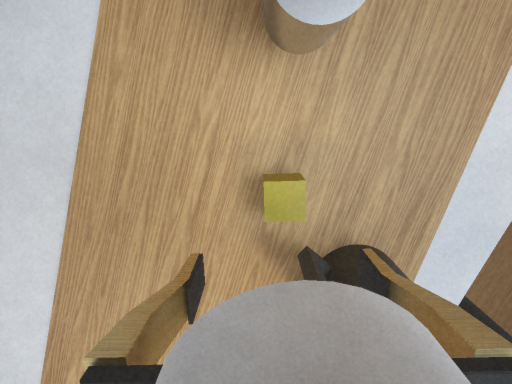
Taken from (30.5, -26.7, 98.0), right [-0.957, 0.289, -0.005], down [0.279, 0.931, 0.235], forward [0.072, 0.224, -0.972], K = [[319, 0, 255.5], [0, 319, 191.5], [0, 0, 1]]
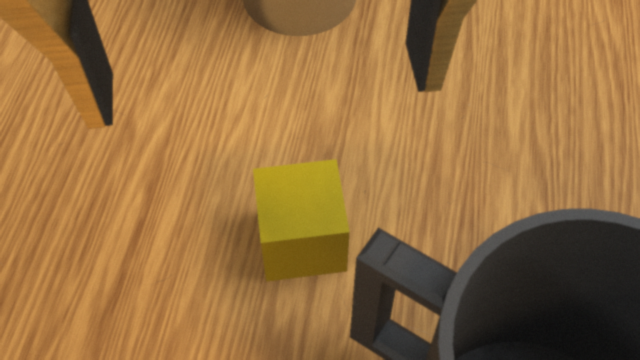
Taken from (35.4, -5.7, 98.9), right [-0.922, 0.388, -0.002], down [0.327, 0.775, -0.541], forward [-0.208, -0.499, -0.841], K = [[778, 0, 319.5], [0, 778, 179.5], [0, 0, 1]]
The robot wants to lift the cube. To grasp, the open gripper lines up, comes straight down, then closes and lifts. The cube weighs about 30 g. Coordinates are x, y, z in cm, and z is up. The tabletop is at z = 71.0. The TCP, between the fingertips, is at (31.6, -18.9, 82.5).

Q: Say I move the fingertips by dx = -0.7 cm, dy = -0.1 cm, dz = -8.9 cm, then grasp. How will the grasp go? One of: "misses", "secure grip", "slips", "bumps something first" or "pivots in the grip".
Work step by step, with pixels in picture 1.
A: Open fingertips: (230, 213) and (331, 210)
Their height above the table: 2.7 cm
Way in: clear.
The fingers overlap it by 0.6 cm from their tips.
Width at the pads: 3.1 cm
Once gripped, the pads press on it head-on.
Weight: about 30 g
Center of mass: (283, 196), 1.0 cm horizontally from the middle of where it's gripped
The pads can hold that.
Answer: secure grip

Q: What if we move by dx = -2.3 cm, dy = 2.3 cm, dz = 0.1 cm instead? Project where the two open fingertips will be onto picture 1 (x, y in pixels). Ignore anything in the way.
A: (257, 296) and (409, 292)

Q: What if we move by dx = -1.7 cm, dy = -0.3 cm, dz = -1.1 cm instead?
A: (233, 246) and (379, 242)

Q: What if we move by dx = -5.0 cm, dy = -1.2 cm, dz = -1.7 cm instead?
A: (286, 212) and (430, 208)

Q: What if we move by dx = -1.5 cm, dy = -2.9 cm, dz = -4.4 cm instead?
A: (222, 191) and (349, 187)

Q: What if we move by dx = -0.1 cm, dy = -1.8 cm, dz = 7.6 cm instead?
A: (143, 335) and (428, 329)

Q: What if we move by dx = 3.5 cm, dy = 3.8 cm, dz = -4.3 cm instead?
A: (184, 300) and (301, 297)

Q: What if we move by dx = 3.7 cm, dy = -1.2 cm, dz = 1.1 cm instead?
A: (121, 278) and (284, 273)

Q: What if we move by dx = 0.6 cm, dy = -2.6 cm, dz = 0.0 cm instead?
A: (177, 227) and (335, 222)
